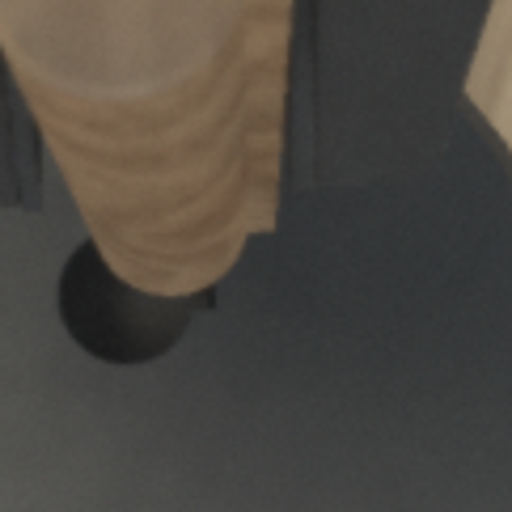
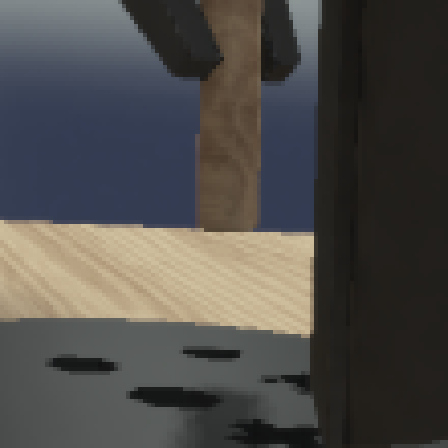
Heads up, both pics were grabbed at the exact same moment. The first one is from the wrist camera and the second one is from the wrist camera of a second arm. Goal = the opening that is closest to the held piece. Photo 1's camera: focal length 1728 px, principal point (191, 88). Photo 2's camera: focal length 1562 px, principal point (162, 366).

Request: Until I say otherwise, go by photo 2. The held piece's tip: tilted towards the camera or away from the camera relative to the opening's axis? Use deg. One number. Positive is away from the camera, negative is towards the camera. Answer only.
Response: -1.3
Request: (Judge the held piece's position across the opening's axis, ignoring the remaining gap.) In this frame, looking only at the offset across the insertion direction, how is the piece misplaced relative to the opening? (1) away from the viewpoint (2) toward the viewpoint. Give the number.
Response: 1
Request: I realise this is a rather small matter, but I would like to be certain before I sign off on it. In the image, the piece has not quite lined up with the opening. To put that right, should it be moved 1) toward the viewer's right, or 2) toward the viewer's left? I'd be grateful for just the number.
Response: 2
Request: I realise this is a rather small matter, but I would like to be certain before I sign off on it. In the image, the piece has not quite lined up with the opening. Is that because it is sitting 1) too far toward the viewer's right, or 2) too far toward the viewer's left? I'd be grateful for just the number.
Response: 1
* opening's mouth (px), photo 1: (125, 295)
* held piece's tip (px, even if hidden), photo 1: (171, 219)
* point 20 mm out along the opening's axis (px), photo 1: (119, 269)
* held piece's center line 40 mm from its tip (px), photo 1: (129, 42)
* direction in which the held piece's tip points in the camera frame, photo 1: [0.03, 0.26, 0.96]
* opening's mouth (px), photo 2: (211, 353)
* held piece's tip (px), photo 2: (226, 230)
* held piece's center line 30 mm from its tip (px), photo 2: (227, 59)
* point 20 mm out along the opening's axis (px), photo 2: (220, 243)
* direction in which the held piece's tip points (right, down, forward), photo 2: [0.00, 0.98, 0.18]
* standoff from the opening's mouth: 22 mm
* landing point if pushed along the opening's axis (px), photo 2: (215, 349)
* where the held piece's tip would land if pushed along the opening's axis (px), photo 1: (170, 255)
